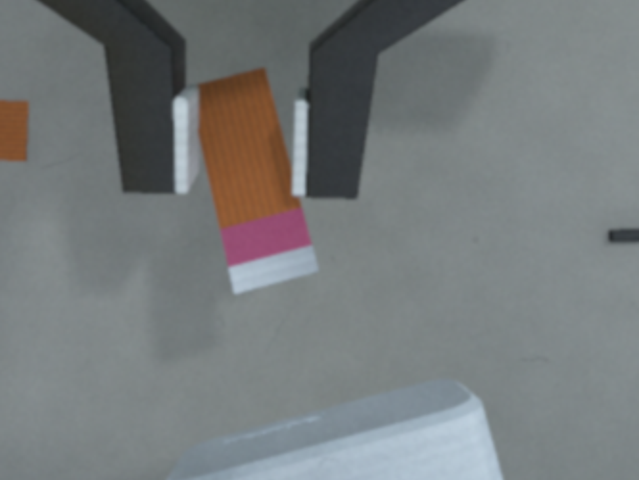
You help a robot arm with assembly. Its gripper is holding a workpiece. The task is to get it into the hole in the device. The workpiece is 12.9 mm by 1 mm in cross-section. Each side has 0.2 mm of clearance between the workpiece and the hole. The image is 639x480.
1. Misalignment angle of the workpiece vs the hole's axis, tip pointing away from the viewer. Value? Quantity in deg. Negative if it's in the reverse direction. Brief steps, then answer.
If it were straight, the workpiece would be seen about 88° from end-on
It's seen about 99° from end-on
Its tail end leans 99 - 88 = 11° away from the viewer, so its tip points toward the viewer
Final answer: -11
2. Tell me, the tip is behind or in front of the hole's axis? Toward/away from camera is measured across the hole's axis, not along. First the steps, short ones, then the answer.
Tip at x=277, y=282, hole at x=274, y=429
Gap along the axis ≈ 18.4 mm
Pushed straight in, it lands at x=307, y=407
Its miss has a component of 11.7 px away from the viewer
Scale that way ≈ 1.47 px/mm
Offset = 11.7 / 1.47 = 8.0 mm
Final answer: Behind
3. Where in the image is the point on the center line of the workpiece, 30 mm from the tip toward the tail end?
x=232, y=101
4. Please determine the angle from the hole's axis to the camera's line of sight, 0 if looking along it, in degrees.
78°
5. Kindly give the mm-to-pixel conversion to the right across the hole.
7.5
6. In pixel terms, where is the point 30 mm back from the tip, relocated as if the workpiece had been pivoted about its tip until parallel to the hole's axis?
x=230, y=90
